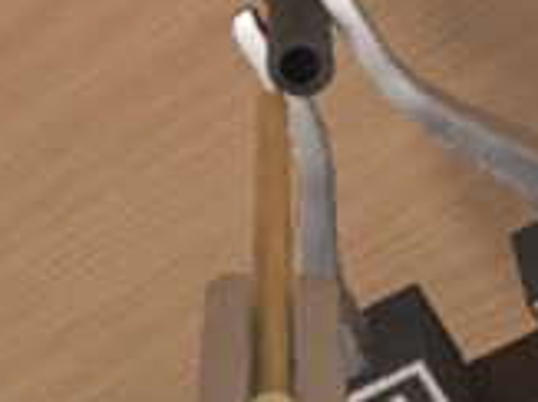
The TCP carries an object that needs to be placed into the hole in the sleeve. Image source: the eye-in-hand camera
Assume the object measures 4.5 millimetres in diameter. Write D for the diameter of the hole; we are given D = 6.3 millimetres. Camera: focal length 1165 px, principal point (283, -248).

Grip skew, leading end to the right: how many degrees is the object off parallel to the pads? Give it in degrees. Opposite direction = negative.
0

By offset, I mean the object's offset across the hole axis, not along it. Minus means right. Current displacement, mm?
4.1 mm

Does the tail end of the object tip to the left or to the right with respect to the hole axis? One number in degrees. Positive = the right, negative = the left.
0

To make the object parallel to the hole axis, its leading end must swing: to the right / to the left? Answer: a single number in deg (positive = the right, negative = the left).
0

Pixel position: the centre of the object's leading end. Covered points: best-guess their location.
(272, 104)

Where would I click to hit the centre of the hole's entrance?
(300, 66)

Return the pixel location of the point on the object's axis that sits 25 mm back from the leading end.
(272, 222)

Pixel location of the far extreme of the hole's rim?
(301, 86)

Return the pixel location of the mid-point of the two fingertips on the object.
(272, 285)

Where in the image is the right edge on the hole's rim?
(322, 66)

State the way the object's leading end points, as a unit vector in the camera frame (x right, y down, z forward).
[-0.01, -0.27, 0.96]

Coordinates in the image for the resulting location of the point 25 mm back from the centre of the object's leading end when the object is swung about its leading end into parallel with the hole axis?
(272, 222)

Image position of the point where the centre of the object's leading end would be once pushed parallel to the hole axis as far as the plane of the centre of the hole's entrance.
(272, 76)
